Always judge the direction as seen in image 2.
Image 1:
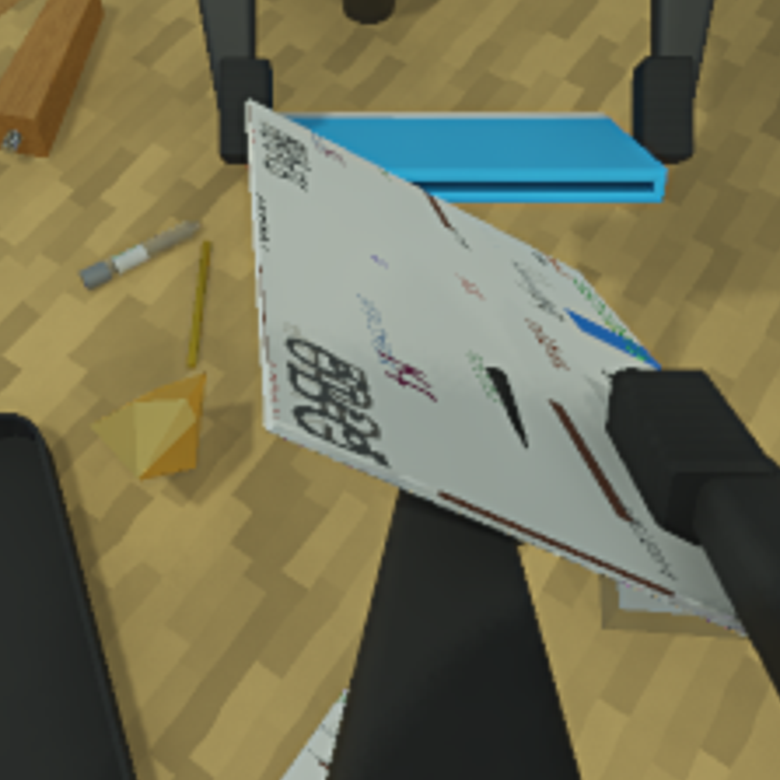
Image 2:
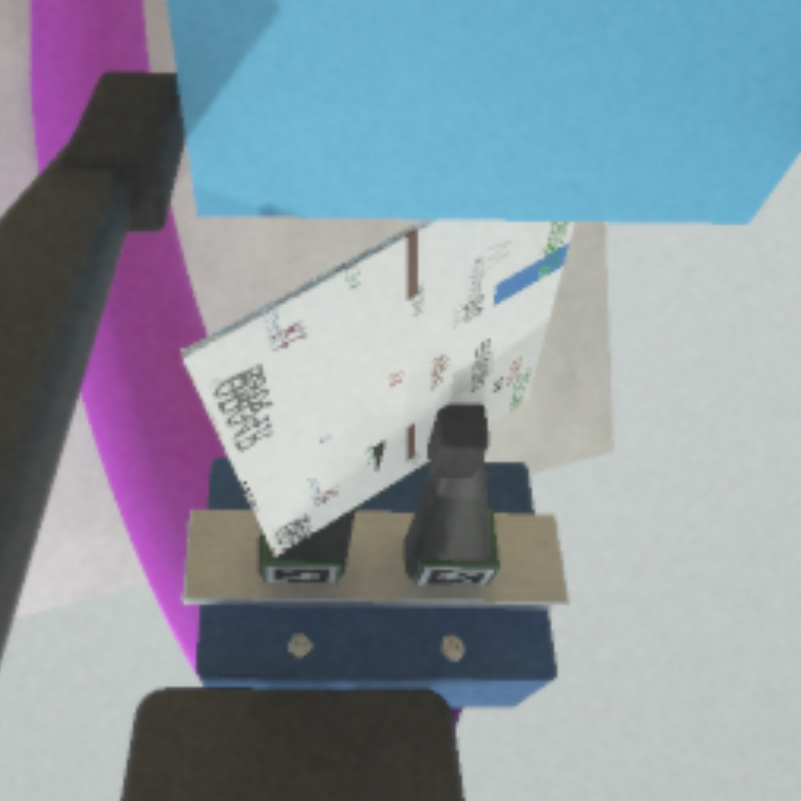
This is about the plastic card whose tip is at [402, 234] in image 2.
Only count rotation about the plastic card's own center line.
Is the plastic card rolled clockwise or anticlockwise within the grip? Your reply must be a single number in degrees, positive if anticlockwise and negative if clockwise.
28.9

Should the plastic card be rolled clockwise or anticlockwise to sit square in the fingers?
Clockwise

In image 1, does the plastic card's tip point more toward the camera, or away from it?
Away
